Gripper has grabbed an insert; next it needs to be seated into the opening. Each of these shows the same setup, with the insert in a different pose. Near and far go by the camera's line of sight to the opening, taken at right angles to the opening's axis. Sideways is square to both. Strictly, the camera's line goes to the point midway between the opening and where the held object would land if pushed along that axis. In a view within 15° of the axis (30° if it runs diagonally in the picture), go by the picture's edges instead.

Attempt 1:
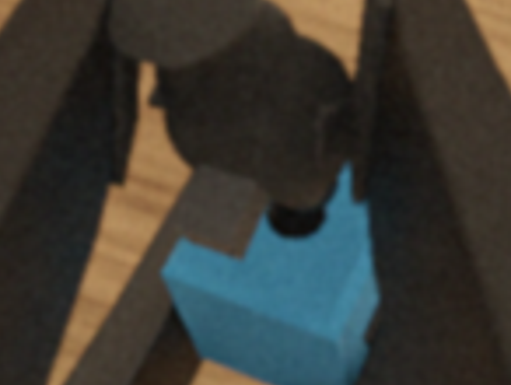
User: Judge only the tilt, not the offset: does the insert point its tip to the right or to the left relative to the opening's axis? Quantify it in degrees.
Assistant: 10° right
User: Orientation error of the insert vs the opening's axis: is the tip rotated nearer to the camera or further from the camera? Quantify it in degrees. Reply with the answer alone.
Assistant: 6° further
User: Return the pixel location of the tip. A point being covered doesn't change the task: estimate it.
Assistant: (310, 184)
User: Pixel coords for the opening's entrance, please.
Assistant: (296, 213)
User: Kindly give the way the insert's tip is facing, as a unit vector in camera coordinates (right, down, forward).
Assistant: [0.27, 0.45, 0.85]

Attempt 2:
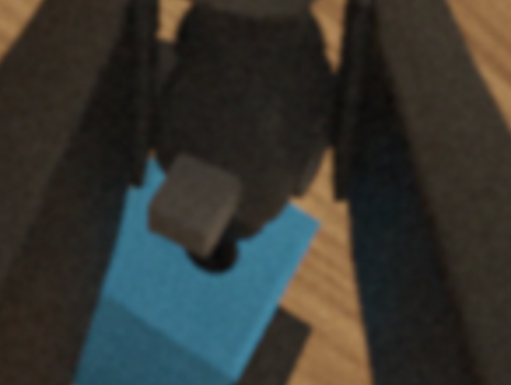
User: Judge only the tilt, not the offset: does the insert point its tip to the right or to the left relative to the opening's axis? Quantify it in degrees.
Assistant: 17° right
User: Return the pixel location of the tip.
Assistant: (237, 216)
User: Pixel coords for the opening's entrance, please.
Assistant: (211, 247)
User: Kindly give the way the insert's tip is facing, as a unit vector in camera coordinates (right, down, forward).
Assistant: [-0.06, 0.60, 0.80]

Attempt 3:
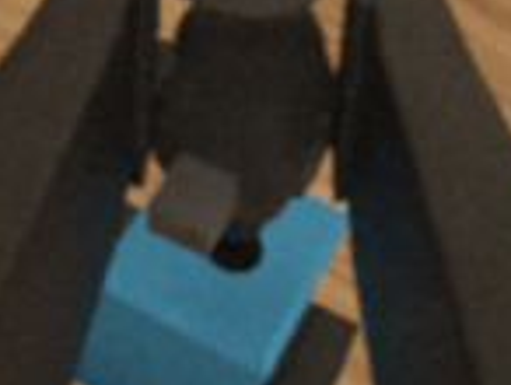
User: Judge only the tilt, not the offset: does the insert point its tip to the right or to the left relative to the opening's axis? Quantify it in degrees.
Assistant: 8° right
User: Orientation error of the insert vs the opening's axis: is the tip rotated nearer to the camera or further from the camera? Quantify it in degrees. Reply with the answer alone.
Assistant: 6° further
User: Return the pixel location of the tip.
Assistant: (237, 216)
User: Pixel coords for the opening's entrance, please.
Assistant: (234, 247)
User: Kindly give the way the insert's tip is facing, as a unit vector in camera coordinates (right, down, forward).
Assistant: [-0.06, 0.60, 0.80]

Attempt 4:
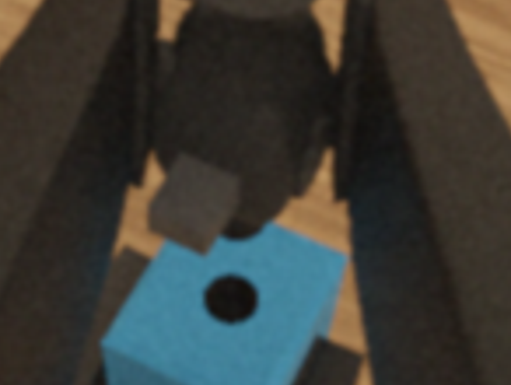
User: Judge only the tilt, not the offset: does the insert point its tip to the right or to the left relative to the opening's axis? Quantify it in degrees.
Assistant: 0°
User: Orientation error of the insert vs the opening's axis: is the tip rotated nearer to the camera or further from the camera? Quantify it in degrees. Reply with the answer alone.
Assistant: 0°
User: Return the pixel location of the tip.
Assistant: (237, 216)
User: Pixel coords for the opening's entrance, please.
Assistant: (231, 299)
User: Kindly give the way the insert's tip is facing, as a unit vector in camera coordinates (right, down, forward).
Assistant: [-0.06, 0.60, 0.80]

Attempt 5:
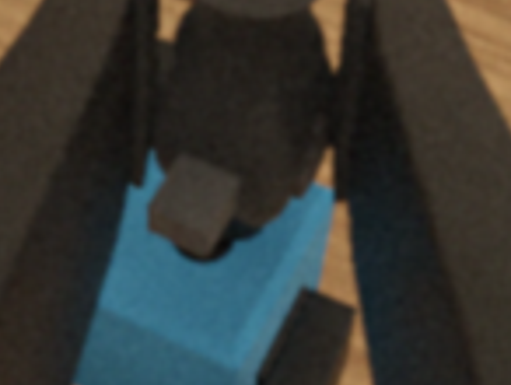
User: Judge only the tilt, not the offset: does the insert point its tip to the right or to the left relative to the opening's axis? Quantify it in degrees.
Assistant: 0°
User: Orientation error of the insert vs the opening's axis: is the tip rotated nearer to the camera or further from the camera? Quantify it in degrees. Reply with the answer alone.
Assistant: 3° further
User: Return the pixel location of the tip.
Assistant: (237, 216)
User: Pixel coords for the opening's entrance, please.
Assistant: (203, 235)
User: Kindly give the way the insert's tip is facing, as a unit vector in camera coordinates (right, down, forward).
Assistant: [-0.06, 0.60, 0.80]

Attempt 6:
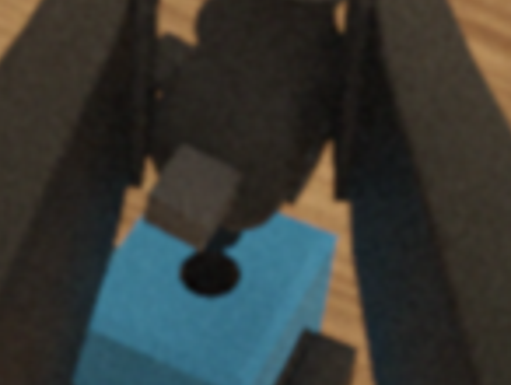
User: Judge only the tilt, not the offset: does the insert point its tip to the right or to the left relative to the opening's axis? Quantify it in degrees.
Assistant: 8° left
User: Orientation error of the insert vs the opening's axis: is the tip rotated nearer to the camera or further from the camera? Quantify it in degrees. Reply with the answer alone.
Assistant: 5° further
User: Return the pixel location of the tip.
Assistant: (212, 227)
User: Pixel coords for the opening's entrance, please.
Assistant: (209, 273)
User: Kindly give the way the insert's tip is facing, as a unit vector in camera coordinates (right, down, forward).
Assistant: [-0.21, 0.65, 0.73]

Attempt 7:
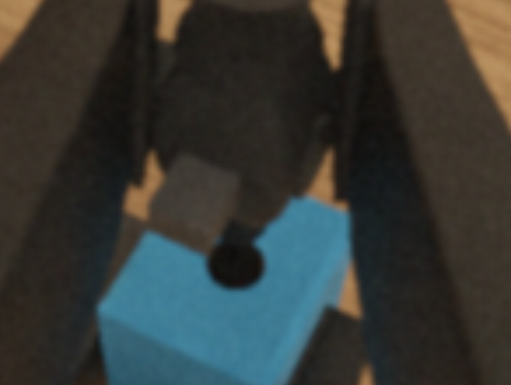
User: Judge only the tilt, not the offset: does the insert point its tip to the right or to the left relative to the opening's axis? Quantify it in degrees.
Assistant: 0°
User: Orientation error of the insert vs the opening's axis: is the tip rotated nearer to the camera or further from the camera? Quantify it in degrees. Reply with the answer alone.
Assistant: 1° nearer
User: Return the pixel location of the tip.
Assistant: (237, 220)
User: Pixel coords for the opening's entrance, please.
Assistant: (235, 264)
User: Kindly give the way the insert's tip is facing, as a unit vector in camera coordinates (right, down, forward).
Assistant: [-0.06, 0.62, 0.78]

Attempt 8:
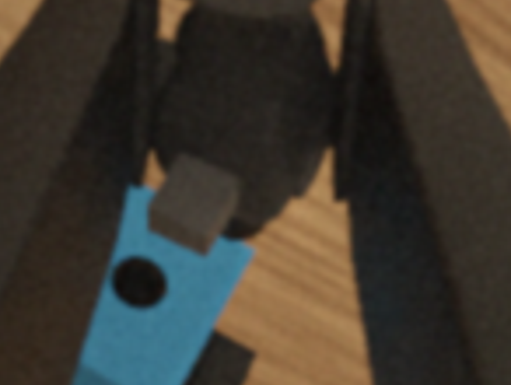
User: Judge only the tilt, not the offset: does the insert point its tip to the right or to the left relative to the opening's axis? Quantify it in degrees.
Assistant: 14° right
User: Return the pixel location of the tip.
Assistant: (237, 216)
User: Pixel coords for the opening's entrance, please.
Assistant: (139, 282)
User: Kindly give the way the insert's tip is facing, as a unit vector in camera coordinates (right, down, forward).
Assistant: [-0.06, 0.60, 0.80]
